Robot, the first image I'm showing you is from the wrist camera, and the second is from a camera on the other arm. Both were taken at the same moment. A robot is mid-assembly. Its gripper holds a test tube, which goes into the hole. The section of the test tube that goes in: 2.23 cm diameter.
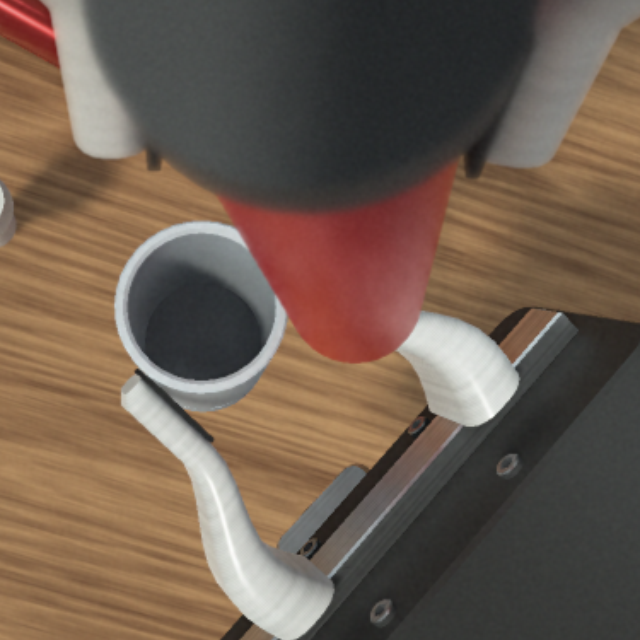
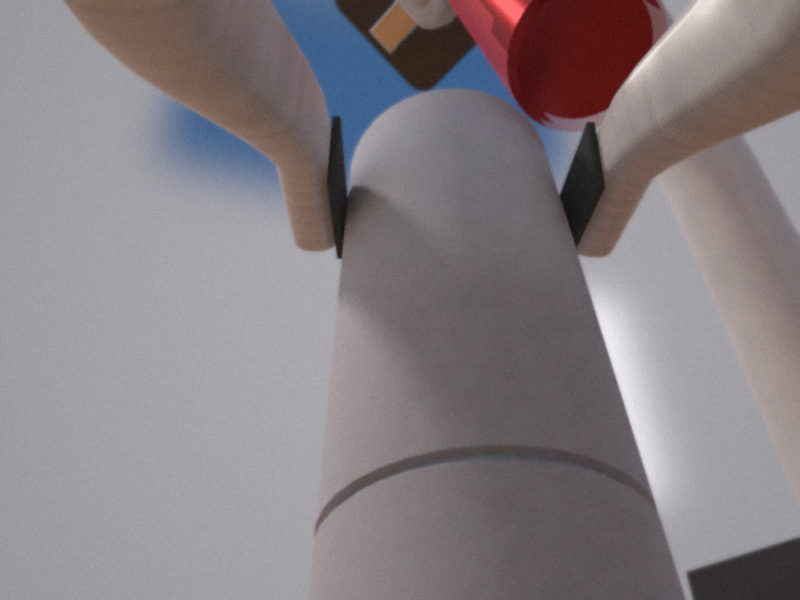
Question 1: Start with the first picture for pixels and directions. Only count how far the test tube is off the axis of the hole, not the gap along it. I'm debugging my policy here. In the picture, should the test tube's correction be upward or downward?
Downward
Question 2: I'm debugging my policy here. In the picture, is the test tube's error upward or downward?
Upward
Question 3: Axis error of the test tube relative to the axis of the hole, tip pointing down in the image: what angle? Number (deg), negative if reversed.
0.6
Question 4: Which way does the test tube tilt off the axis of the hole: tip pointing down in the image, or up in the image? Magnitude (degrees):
0.6° down
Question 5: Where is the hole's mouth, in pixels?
(201, 305)
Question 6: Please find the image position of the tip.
(354, 297)
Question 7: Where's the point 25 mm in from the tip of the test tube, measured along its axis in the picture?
(350, 271)
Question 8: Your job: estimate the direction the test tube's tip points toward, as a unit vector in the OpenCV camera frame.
[0.16, 0.17, 0.97]
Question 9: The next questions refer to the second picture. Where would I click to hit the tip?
(589, 56)
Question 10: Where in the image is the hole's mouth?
(448, 180)
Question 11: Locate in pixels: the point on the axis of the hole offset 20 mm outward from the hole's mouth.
(442, 116)
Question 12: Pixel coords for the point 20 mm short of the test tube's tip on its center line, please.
(548, 19)
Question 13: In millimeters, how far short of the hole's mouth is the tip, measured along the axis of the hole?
3 mm
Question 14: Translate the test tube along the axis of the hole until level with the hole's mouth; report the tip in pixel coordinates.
(593, 65)
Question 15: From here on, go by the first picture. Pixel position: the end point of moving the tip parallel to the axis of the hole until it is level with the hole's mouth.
(352, 300)
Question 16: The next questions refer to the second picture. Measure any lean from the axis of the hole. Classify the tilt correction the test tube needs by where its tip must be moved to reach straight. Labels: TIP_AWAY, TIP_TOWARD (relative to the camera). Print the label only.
TIP_AWAY
